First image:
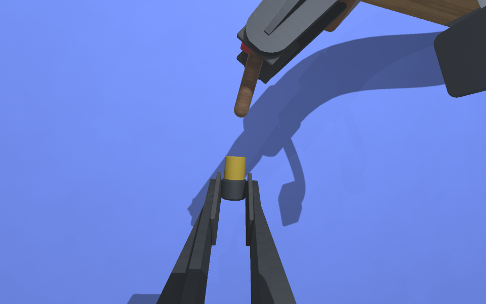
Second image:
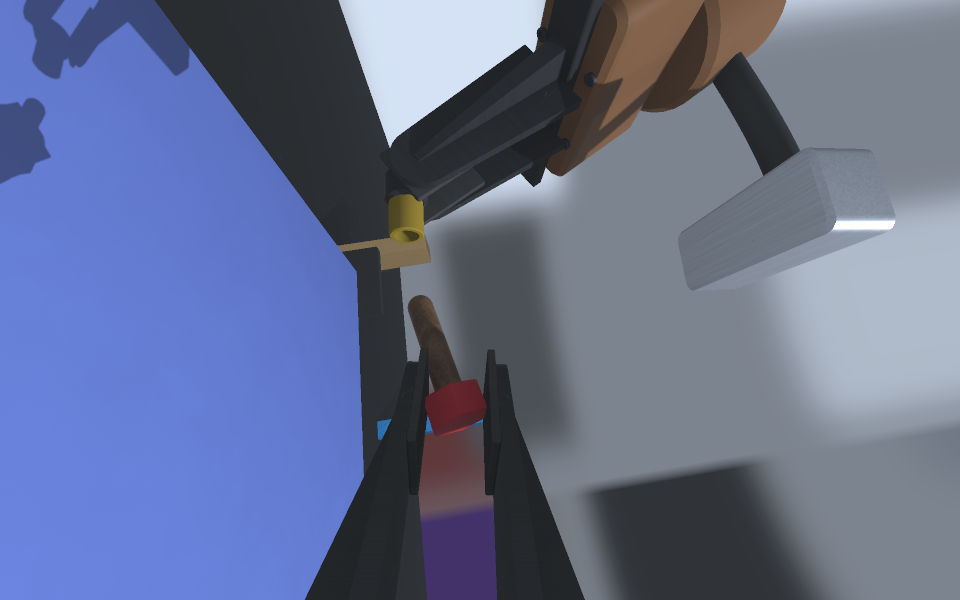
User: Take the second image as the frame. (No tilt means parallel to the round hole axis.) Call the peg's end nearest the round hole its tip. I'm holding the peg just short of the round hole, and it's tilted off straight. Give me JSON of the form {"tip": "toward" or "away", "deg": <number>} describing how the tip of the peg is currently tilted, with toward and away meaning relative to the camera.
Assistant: {"tip": "away", "deg": 14.7}
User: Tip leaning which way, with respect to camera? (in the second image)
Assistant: Away from the camera.
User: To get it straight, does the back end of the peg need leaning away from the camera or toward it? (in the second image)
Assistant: Away from the camera
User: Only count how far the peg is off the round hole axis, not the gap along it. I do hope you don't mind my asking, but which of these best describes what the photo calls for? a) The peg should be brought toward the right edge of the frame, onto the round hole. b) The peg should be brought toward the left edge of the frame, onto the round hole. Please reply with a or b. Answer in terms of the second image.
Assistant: b
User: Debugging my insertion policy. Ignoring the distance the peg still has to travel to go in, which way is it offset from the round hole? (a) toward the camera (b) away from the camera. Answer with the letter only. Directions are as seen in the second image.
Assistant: a
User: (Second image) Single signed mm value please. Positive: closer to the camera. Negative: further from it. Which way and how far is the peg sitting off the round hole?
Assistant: 1.3
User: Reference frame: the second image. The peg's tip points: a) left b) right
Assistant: a
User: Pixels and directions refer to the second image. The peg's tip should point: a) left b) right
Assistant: b
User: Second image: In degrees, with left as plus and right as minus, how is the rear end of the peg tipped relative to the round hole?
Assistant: -14.9°
